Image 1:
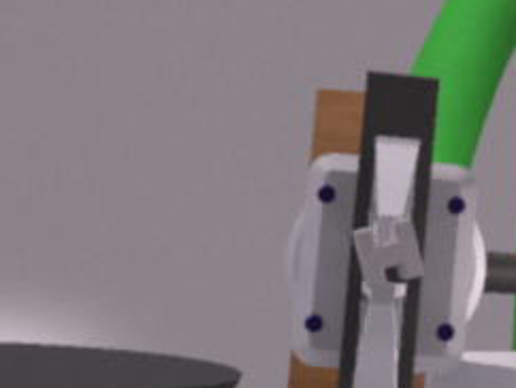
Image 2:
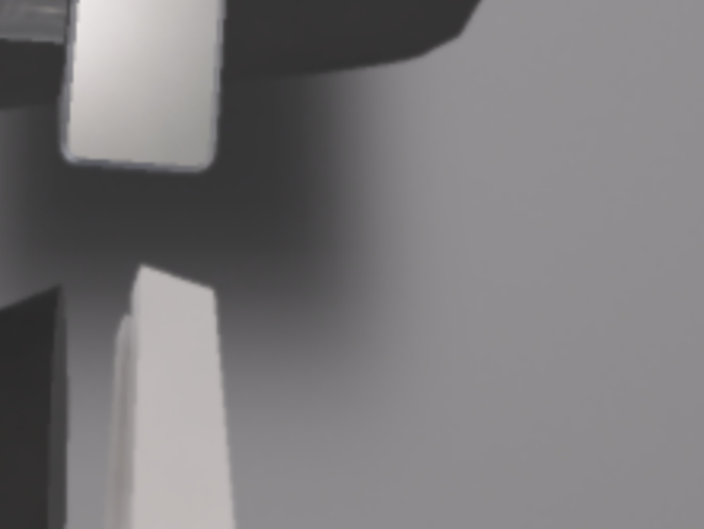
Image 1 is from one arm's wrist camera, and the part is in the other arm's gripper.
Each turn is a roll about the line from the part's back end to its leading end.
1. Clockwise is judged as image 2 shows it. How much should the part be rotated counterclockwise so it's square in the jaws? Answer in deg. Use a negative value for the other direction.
+18.9
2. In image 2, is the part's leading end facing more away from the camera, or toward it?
Away
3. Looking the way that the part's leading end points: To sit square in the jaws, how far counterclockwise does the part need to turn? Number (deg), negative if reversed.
+18.9
